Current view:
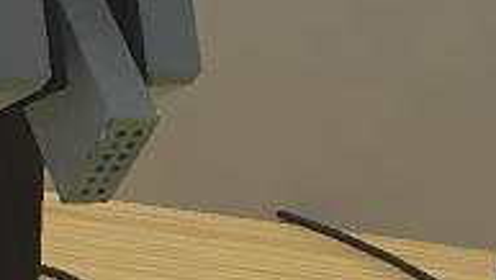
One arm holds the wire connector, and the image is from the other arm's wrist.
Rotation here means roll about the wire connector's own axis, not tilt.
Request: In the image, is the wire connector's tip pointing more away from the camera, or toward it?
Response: toward

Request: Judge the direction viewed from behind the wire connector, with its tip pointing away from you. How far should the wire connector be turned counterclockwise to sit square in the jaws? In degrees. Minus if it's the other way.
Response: -5
